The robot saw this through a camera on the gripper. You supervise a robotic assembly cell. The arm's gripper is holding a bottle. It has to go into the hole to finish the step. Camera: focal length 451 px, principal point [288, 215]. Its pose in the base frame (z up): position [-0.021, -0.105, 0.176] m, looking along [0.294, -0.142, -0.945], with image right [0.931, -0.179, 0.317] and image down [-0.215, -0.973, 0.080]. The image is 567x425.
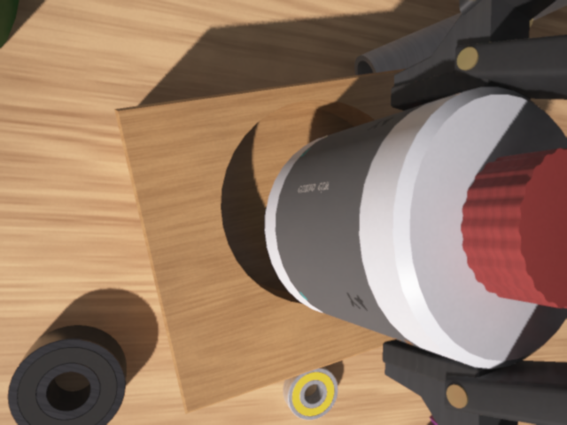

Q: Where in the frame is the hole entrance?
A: [322, 203]

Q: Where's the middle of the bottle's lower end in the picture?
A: [344, 224]

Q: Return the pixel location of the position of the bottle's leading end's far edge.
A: [407, 237]

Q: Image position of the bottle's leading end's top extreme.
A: [354, 144]

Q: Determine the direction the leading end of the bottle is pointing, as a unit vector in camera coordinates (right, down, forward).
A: [-0.45, 0.01, 0.89]

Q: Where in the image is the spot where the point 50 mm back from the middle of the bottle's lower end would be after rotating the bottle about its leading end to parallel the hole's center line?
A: [444, 247]

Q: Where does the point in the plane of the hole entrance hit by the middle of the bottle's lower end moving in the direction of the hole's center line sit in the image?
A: [337, 223]

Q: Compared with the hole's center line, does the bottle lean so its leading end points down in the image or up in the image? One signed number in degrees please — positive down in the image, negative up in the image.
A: 6

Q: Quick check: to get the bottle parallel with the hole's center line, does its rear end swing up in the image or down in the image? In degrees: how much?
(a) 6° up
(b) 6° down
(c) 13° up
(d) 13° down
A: b

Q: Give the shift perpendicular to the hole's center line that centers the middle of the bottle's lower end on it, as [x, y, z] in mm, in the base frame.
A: [-4.1, 7.4, 0.0]

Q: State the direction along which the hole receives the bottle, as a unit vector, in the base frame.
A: [0.00, 0.00, -1.00]

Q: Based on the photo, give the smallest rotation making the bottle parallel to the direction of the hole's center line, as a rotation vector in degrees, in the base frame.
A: [3, -9, 0]

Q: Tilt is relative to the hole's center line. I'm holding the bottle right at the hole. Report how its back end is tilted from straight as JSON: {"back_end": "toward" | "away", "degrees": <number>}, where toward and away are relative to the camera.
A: {"back_end": "away", "degrees": 7}

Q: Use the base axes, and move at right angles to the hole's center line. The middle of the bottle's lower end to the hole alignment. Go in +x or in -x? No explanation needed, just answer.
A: -x

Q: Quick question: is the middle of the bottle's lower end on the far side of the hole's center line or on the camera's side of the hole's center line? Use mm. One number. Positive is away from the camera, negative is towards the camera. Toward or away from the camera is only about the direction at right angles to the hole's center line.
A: 6.5

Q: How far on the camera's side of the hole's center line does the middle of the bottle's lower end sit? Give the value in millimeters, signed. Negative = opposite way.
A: -6.5

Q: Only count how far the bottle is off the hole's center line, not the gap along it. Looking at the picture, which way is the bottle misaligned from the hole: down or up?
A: Down

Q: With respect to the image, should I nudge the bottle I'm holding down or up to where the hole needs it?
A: up
